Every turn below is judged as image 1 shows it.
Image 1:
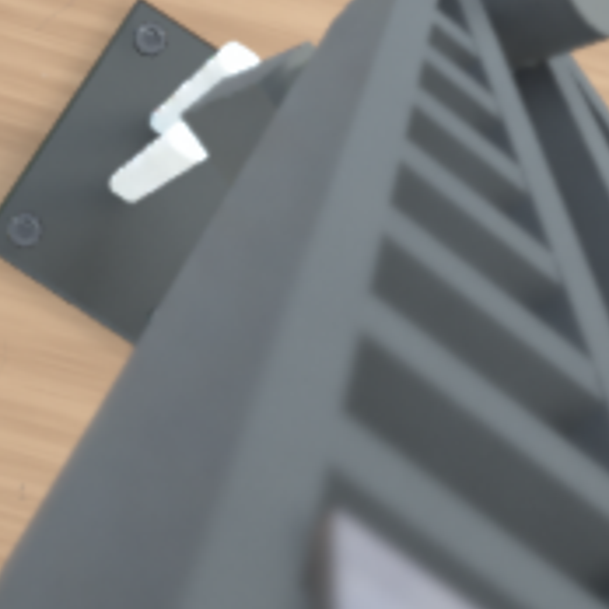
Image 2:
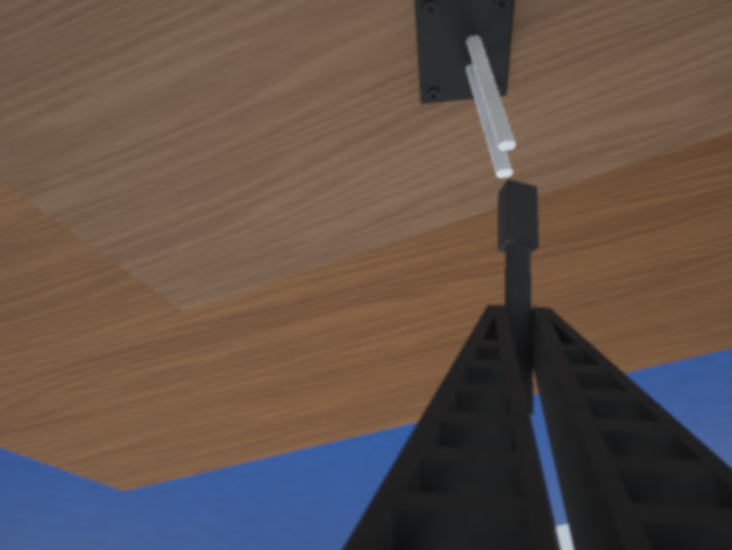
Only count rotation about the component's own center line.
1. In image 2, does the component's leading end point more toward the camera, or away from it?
away
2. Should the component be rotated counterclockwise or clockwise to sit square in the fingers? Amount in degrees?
counterclockwise, 18°
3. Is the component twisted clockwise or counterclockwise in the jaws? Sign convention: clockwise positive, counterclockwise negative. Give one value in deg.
18
